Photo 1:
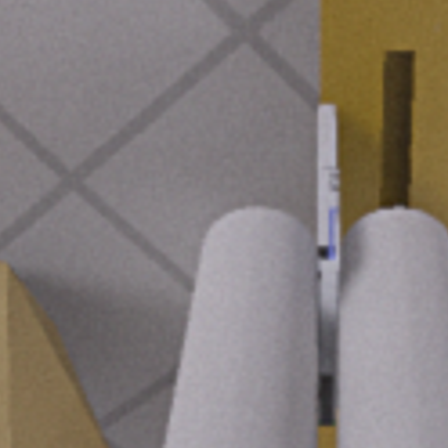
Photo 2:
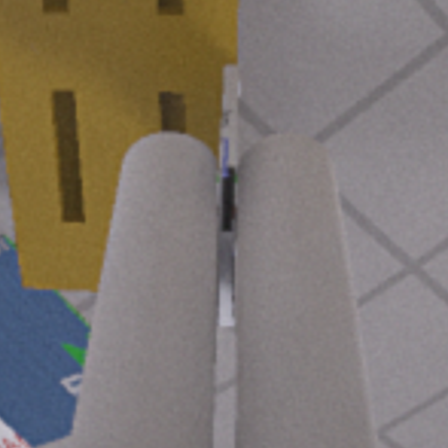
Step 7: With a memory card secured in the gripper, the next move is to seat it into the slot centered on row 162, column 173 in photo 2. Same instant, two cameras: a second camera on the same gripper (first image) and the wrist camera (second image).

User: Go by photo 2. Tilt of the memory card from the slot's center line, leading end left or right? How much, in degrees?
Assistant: 1° right

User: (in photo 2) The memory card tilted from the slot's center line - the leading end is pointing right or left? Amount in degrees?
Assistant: 1° right

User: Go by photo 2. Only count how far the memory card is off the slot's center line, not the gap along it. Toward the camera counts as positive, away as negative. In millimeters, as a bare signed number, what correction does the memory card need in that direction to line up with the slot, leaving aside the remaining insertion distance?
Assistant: -6.3

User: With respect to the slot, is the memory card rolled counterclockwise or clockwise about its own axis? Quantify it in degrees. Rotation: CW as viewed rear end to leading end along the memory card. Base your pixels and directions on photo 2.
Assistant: 0°

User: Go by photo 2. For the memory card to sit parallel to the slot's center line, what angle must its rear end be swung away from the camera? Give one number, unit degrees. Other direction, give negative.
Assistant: 3

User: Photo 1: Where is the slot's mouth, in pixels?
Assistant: [397, 143]

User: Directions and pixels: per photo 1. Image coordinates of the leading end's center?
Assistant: [325, 185]

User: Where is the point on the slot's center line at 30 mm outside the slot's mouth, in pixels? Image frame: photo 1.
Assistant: [411, 276]

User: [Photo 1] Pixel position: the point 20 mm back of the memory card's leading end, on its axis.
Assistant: [327, 279]

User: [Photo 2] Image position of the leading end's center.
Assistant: [231, 134]

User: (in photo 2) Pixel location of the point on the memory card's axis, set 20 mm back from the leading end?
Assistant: [228, 204]

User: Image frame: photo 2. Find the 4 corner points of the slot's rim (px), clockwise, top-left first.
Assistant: [158, 91], [184, 92], [187, 226], [163, 225]

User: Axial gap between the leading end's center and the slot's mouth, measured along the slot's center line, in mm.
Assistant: 0.8 mm

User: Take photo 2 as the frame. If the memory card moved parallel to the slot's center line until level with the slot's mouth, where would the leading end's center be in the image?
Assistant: [231, 132]

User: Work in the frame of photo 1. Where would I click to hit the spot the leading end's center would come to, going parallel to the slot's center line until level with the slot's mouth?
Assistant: [325, 182]
